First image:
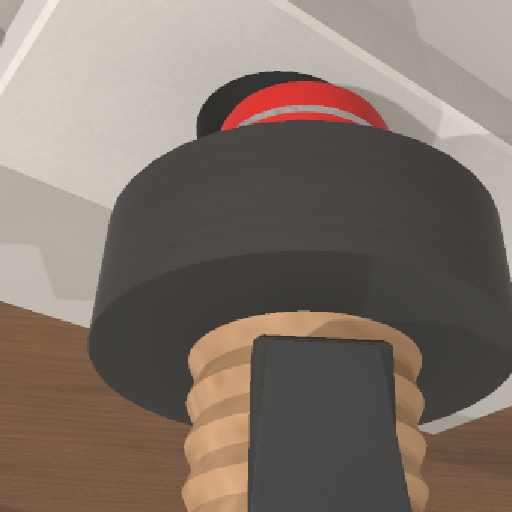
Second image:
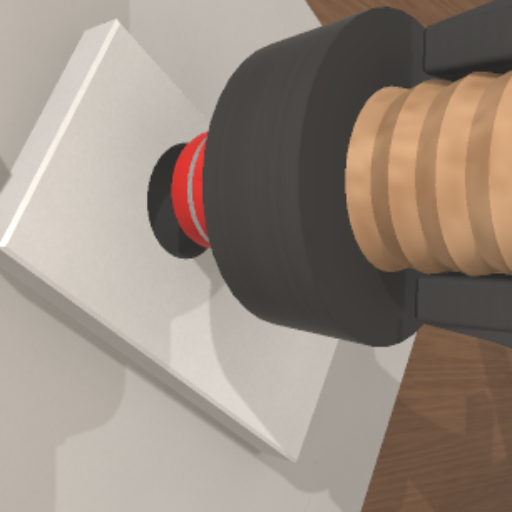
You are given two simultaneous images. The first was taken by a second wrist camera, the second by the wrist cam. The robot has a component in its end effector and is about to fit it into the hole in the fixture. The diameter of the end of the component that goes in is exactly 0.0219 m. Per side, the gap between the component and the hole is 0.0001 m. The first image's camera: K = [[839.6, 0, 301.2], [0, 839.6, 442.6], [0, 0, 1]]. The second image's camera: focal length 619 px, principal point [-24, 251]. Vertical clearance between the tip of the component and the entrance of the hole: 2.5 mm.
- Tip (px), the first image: [304, 141]
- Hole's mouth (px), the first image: [280, 134]
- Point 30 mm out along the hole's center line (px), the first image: [278, 340]
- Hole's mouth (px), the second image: [187, 201]
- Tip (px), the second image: [209, 190]
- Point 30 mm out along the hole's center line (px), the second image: [353, 194]
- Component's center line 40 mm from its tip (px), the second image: [462, 176]
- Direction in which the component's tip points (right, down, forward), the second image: [-0.53, -0.04, 0.85]
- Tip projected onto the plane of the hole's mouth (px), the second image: [198, 190]
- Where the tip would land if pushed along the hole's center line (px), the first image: [304, 125]
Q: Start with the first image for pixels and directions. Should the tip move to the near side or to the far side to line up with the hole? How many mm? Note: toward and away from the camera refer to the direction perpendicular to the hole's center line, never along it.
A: Far side, 1.7 mm
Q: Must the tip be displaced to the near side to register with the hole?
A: No
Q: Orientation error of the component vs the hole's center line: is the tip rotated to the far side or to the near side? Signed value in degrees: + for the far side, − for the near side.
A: 0
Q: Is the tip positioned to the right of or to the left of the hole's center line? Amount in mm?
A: Right, 3.1 mm
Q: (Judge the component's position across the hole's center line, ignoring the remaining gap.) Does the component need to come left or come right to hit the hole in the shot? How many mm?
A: Left, 3.1 mm
